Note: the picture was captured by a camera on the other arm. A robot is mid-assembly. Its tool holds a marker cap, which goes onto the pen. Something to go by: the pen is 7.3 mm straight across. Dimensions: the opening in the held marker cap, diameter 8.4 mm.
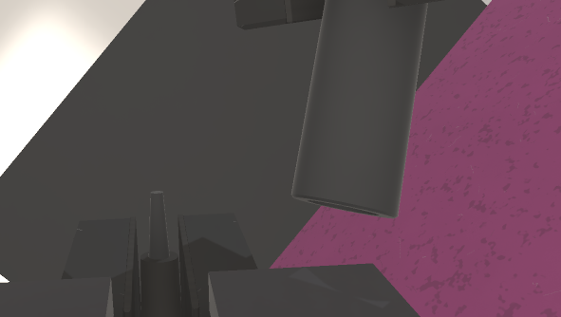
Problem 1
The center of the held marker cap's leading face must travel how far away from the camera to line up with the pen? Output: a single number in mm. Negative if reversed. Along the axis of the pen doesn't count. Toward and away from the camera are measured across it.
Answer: 21.1
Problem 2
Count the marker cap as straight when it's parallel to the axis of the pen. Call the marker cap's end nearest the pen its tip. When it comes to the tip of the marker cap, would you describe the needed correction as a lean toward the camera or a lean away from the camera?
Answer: Away
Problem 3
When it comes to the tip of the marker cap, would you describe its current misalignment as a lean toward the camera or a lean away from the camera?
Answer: Toward
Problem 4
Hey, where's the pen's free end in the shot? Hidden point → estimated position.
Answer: x=156, y=192
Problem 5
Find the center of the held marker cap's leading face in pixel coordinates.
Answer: x=342, y=207
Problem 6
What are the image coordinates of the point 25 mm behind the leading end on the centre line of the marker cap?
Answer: x=372, y=17
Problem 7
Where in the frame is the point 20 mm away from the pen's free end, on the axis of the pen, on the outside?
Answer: x=152, y=75
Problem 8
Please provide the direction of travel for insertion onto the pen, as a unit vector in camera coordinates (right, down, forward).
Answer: [0.04, 1.00, 0.04]
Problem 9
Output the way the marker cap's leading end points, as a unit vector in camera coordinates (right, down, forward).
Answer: [-0.22, 0.96, -0.16]
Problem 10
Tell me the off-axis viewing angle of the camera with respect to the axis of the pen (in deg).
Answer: 79°
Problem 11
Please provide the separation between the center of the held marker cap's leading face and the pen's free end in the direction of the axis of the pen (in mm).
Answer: 2.0 mm
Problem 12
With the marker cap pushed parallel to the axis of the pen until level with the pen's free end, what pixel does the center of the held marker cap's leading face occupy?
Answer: x=342, y=224
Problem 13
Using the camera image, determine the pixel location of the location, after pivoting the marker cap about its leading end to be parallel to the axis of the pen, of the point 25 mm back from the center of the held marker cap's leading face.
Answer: x=337, y=2
